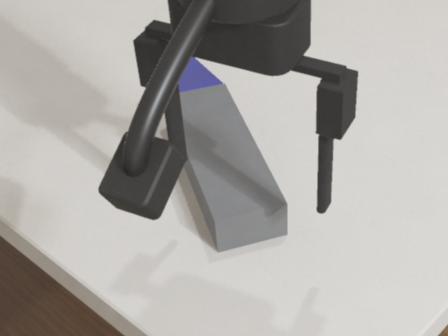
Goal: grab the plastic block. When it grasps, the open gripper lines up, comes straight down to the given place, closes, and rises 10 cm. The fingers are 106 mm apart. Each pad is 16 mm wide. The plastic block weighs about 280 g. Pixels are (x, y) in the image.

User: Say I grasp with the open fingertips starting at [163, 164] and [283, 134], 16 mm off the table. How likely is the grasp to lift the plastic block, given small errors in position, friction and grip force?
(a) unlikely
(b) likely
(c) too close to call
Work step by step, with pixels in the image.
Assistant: Way in: clear.
The fingers overlap it by 17 mm from their tips.
Width at the pads: 56 mm
Once gripped, the pads press on it head-on.
Weight: about 280 g
Center of mass: [221, 161], 14 mm horizontally from the middle of where it's gripped
The pads can hold that.
Answer: b
